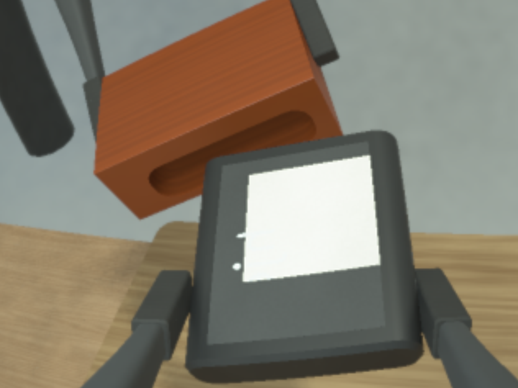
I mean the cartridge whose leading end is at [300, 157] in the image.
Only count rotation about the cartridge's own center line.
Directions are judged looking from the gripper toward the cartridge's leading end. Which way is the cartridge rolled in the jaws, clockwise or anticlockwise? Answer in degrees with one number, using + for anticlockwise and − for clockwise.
14

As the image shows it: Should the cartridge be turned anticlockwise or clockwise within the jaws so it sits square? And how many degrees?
Clockwise, 14°

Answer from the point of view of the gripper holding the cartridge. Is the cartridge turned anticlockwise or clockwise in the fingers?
Anticlockwise

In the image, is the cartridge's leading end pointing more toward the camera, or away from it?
Away

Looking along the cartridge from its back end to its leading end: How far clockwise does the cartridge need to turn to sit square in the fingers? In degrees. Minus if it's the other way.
14
